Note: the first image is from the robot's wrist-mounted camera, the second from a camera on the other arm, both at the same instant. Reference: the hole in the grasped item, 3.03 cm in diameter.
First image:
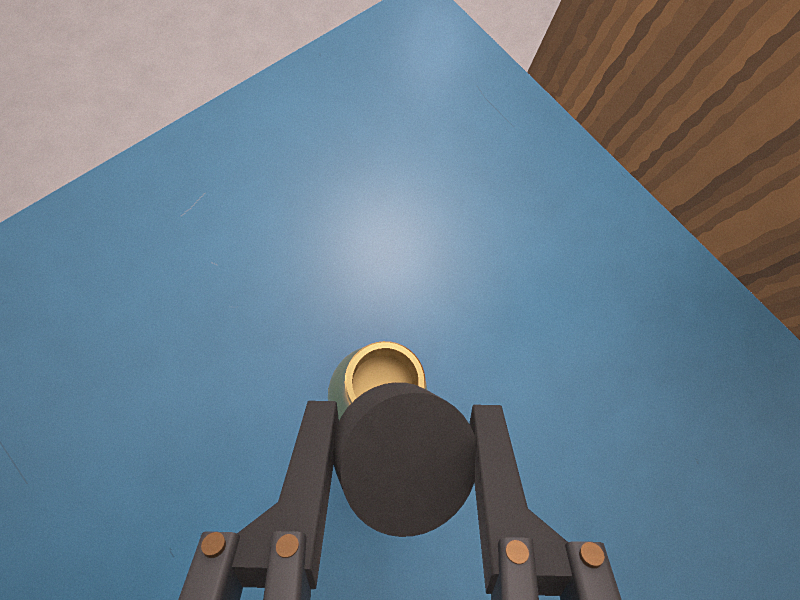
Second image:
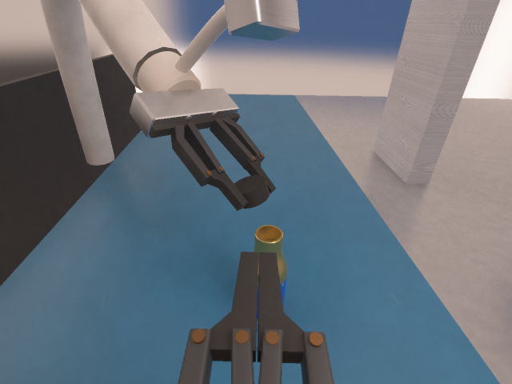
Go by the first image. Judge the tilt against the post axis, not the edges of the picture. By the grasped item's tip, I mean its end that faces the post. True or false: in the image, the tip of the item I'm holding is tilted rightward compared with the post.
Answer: False

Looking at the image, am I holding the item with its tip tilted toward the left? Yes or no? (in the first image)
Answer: Yes

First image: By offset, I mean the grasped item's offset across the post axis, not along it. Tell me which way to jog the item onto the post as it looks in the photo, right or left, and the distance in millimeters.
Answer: Left, 1 millimeter

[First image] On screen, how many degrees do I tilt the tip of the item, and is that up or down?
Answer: 16°, down

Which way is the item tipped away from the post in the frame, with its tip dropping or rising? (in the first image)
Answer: rising

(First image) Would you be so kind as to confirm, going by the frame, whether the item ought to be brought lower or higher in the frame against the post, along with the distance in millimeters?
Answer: Higher, 22 mm
